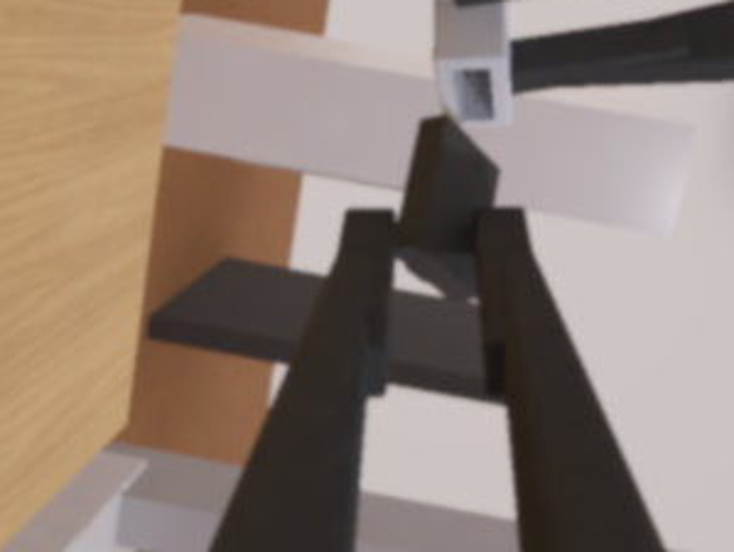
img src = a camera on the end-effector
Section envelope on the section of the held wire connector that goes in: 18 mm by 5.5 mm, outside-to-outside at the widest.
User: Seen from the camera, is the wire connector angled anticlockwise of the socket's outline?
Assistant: Yes

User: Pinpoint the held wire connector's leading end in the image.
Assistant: (461,143)

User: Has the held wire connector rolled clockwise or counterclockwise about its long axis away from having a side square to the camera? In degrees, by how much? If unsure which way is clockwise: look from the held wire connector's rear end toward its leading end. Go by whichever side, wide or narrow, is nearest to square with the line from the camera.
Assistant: counterclockwise, 36°

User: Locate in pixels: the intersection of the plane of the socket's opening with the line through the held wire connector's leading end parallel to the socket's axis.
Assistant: (461,98)

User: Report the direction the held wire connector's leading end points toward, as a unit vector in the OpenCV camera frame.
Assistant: [0.16, -0.87, 0.47]

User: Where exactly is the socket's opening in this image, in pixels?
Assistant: (474,96)

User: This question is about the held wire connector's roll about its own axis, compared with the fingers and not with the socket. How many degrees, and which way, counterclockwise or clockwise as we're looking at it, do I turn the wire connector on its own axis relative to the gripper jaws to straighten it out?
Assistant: 31 degrees clockwise

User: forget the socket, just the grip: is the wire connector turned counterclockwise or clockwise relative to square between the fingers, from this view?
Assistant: counterclockwise

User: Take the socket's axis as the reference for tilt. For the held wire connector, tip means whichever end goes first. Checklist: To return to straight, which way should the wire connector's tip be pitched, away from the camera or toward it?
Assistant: The tip should be pitched 6° toward the camera.

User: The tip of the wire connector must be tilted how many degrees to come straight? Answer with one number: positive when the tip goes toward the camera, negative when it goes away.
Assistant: +6°

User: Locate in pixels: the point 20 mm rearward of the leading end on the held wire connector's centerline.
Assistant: (439,254)

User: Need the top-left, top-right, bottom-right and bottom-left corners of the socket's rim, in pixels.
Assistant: (450,69), (490,68), (495,120), (459,121)

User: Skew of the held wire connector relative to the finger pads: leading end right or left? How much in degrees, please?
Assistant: right, 11°

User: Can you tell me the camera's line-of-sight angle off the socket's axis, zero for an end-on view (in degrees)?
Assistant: 63°

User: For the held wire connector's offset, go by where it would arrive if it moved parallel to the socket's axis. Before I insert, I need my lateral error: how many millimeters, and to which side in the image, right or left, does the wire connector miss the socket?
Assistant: 2.1 mm, left

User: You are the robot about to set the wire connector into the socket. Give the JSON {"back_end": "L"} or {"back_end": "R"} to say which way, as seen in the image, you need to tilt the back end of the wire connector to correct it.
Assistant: {"back_end": "R"}

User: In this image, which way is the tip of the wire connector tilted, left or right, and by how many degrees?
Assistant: Right, 10 degrees
